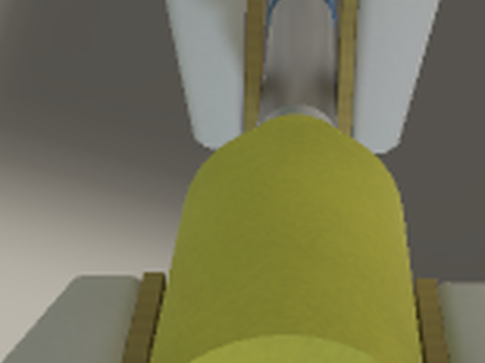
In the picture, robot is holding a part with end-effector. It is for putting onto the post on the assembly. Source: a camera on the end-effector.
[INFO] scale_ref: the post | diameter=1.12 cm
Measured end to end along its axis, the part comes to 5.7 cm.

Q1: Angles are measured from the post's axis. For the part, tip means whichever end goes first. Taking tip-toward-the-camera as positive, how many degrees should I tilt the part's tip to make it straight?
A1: -4 degrees

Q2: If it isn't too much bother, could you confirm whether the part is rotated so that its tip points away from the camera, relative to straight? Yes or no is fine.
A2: No
